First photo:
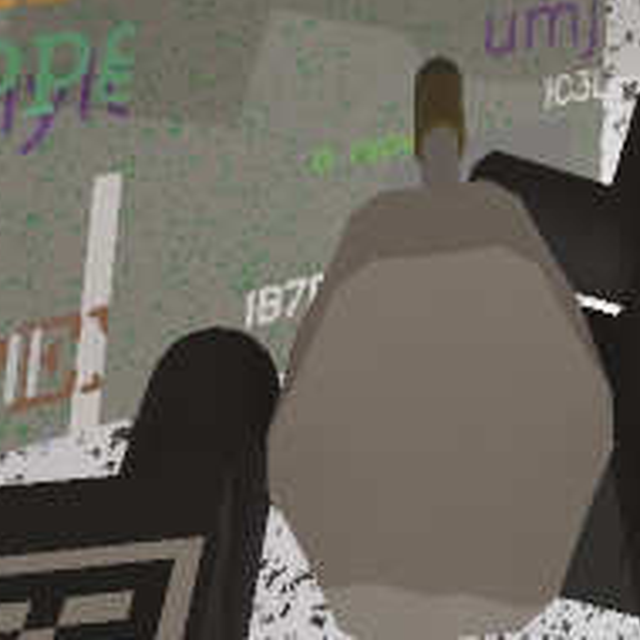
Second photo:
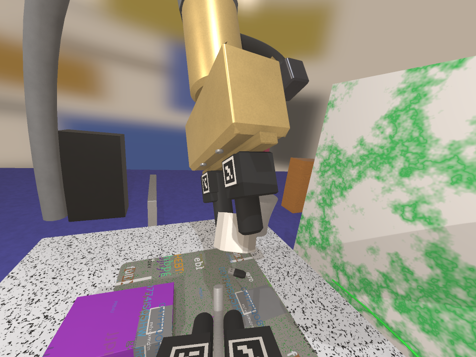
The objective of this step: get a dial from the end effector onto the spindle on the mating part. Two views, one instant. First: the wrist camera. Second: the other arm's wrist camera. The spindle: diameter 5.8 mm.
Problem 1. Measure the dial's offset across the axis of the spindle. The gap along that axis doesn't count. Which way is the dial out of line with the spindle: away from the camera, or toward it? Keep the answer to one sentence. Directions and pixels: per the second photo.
It is out of line away from the camera.
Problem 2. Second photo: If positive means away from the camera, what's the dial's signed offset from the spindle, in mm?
+5.1 mm
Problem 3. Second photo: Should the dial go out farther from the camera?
No
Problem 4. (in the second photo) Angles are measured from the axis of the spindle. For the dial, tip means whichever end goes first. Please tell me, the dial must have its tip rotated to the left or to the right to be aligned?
To the right.
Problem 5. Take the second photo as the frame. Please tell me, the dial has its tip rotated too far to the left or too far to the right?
Too far to the left.
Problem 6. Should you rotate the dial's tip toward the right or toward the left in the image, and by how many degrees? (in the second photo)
Toward the right, 8°
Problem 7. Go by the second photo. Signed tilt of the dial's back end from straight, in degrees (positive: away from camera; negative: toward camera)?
+3°
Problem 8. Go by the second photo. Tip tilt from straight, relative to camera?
3° toward the camera.
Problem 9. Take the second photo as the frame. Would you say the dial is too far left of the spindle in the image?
No
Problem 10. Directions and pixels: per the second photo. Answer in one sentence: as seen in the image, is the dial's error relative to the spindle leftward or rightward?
Its error is rightward.
